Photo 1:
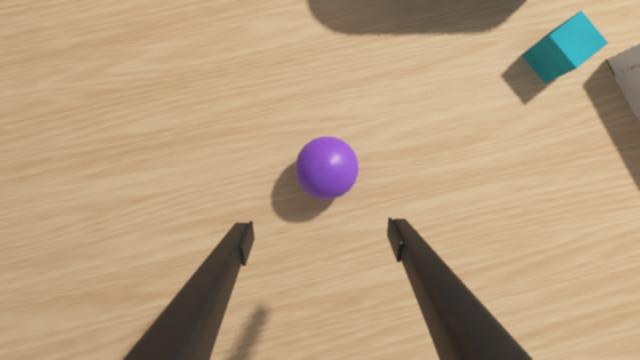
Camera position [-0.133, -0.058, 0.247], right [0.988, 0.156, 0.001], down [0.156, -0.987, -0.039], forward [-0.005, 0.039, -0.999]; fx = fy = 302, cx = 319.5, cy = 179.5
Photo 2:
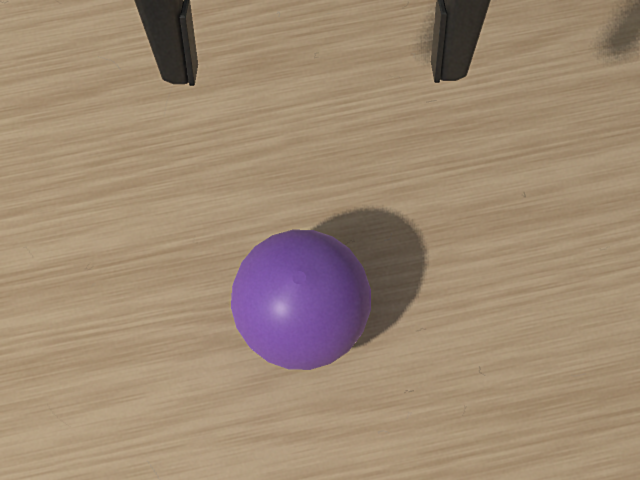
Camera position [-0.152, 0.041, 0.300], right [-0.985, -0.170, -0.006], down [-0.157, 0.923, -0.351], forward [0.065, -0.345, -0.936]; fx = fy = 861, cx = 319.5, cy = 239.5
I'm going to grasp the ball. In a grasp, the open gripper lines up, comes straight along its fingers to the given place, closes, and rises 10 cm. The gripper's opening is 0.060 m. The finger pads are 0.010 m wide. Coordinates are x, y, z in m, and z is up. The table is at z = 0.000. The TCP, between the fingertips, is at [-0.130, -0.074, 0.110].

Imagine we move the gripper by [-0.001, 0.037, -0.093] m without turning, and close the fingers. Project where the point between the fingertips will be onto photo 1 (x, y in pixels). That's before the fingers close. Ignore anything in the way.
[326, 164]

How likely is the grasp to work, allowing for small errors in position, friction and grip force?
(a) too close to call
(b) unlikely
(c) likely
c

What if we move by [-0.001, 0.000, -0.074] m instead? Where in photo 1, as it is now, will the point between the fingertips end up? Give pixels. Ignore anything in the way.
[318, 214]

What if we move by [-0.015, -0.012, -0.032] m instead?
[291, 238]

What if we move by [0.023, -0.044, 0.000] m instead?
[357, 333]

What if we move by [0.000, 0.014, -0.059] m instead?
[324, 195]
